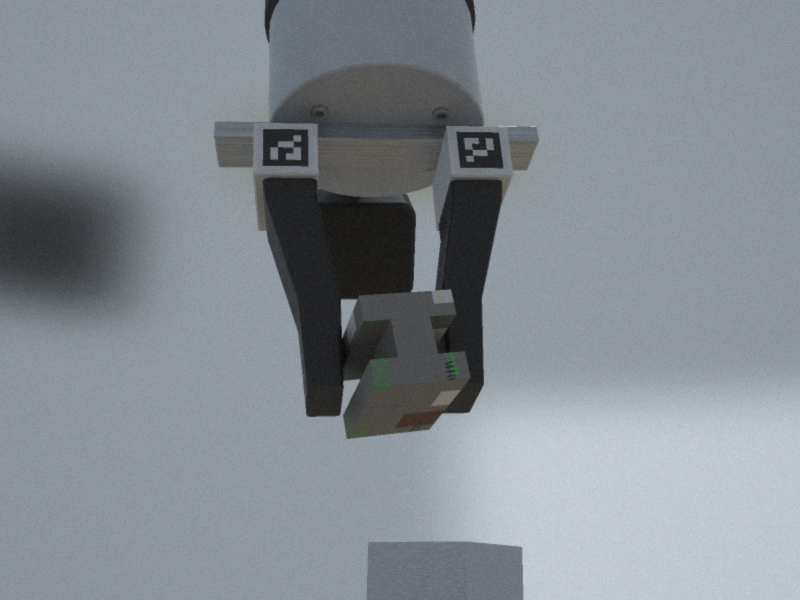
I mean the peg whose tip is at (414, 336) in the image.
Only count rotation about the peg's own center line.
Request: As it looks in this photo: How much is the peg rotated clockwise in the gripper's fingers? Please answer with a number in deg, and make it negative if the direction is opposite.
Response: -7
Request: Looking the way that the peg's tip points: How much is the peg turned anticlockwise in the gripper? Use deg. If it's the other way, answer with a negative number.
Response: -7
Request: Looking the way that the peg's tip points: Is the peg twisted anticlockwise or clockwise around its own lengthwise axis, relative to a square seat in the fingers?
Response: clockwise
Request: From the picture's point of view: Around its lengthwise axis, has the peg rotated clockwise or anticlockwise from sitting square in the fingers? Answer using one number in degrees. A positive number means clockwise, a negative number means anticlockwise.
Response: -7
